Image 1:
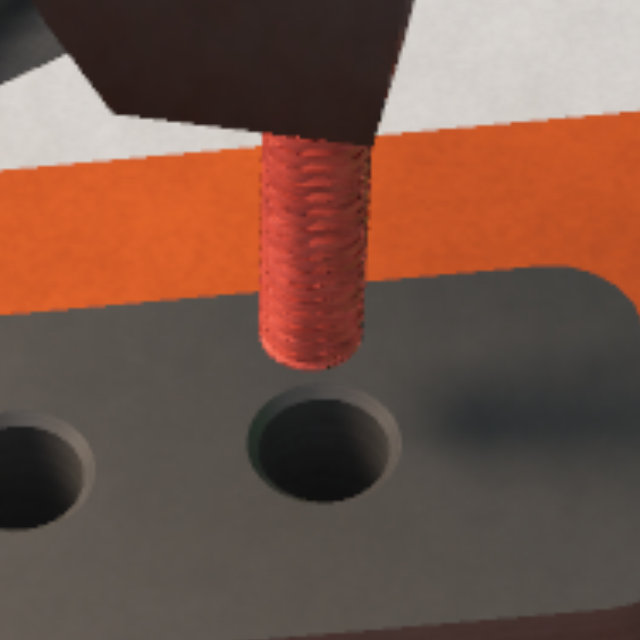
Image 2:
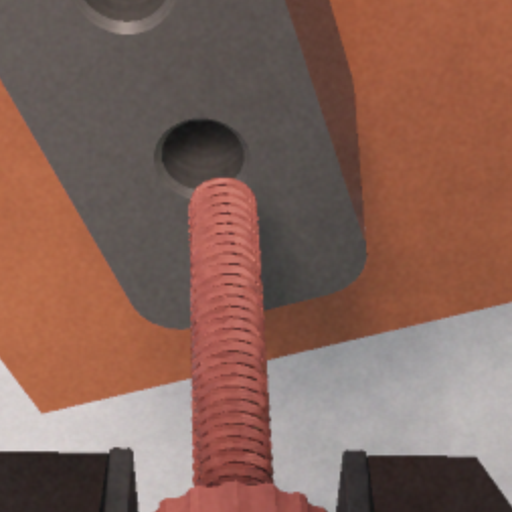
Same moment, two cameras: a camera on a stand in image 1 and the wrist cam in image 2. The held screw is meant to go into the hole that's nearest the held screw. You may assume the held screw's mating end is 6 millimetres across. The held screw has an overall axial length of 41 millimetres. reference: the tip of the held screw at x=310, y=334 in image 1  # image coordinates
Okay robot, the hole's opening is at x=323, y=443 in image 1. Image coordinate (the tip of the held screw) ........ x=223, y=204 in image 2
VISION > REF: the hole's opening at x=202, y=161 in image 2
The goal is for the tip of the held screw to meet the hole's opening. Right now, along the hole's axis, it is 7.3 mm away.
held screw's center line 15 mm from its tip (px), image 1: x=316, y=153
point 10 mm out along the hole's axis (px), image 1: x=326, y=335
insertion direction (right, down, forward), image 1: [0.09, 0.59, 0.80]
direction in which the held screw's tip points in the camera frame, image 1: [0.07, 0.62, 0.78]
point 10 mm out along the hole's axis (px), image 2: x=199, y=236
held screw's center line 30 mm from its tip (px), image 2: x=233, y=482
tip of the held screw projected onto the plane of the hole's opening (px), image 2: x=224, y=149
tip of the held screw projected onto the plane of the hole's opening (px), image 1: x=309, y=413
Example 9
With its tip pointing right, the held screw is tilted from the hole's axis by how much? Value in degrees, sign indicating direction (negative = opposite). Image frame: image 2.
-2
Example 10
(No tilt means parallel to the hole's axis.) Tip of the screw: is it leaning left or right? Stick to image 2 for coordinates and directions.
Left.
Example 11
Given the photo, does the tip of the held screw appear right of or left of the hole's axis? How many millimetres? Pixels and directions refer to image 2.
right, 1.9 mm
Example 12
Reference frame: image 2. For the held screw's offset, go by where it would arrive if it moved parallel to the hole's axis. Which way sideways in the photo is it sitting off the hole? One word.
right
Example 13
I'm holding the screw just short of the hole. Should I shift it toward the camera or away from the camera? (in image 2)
I should shift it away from the camera.
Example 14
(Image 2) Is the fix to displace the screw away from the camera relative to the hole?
Yes
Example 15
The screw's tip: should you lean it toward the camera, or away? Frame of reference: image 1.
away
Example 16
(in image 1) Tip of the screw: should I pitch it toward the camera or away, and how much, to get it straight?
Away, 2°
